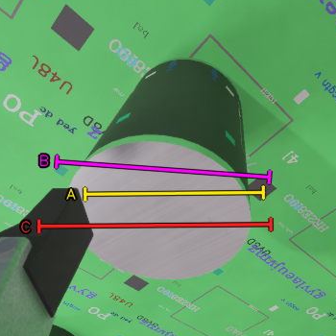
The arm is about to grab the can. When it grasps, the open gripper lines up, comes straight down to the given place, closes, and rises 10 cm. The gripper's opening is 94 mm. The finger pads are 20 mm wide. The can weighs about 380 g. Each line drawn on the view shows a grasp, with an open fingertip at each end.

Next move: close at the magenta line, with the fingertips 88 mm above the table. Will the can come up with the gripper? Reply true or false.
true
